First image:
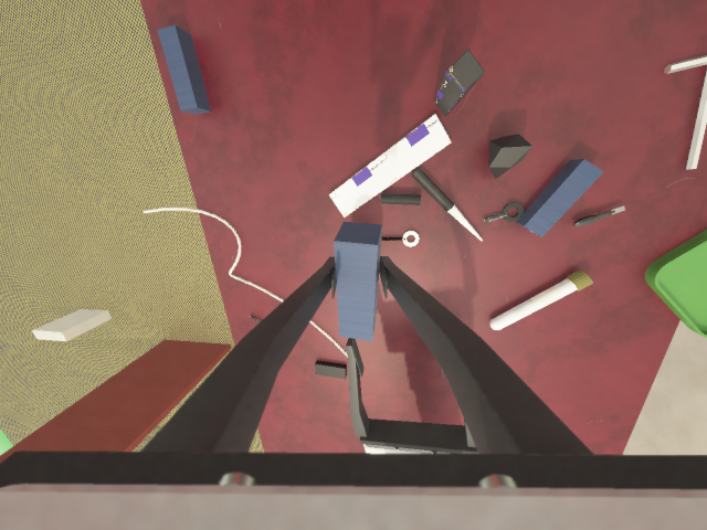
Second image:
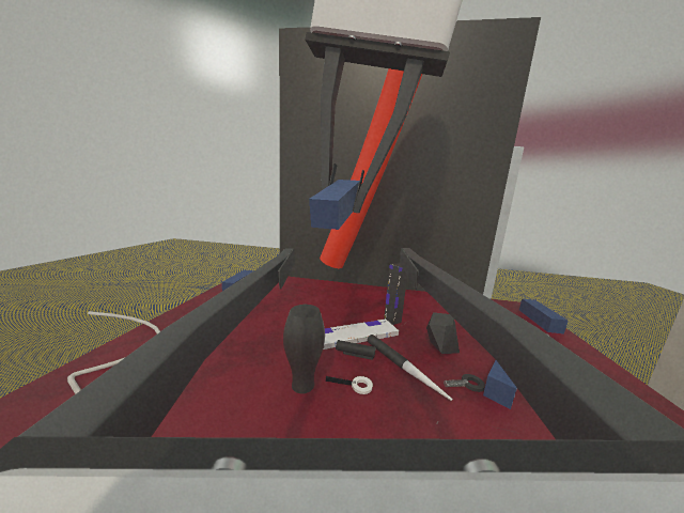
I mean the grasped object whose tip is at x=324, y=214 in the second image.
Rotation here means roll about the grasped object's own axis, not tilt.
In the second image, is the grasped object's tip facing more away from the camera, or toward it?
toward

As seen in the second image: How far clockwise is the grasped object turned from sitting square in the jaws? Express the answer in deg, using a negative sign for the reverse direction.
-10

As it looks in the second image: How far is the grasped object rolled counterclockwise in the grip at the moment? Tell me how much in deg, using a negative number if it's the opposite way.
10
